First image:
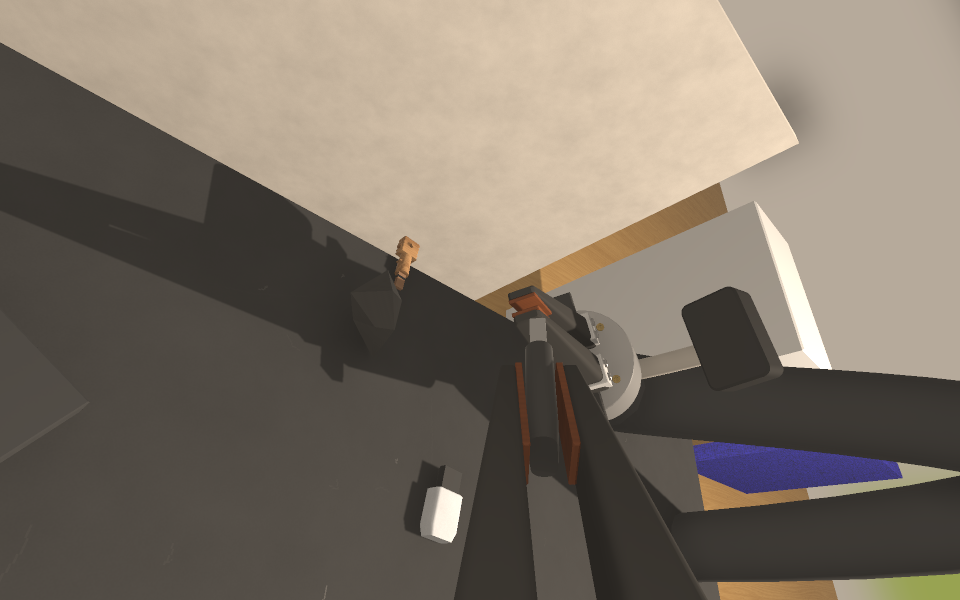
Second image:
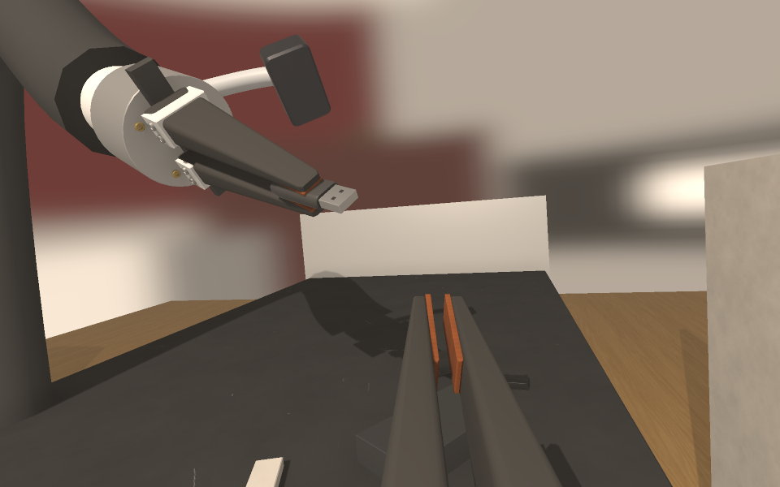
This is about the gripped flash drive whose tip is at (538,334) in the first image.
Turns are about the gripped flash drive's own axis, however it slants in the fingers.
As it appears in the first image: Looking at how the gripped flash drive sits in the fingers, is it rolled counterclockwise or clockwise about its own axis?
Counterclockwise
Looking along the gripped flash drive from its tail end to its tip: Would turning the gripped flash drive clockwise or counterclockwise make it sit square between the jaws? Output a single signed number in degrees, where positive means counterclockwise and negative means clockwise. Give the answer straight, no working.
-6
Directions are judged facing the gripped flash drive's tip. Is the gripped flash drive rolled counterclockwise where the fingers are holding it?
No
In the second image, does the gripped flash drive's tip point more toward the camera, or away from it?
Toward
